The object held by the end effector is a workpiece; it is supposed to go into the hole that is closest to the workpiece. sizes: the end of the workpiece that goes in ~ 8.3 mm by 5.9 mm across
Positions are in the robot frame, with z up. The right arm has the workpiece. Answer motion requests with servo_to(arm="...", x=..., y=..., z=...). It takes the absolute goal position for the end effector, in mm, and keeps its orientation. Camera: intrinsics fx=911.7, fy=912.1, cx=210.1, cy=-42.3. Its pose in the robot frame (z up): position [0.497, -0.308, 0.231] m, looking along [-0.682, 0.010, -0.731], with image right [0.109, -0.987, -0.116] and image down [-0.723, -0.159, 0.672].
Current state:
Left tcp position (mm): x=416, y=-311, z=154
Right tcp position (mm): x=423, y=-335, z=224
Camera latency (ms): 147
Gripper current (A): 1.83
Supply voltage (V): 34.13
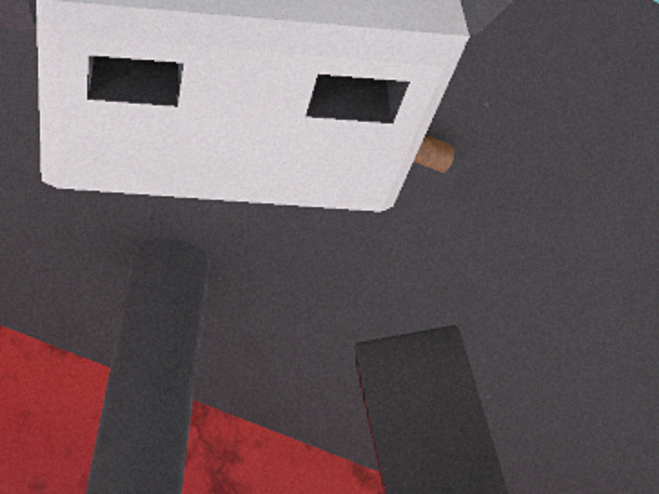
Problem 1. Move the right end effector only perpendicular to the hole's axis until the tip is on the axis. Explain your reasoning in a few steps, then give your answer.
Now at x=423, y=-335, z=224
Move by x=-4, y=0, z=0
x: 423 - 4 = 419
y: -335 + 0 = -335
z: 224 + 0 = 224
Answer: servo_to(arm="right", x=419, y=-335, z=224)

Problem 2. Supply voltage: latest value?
34.13 V
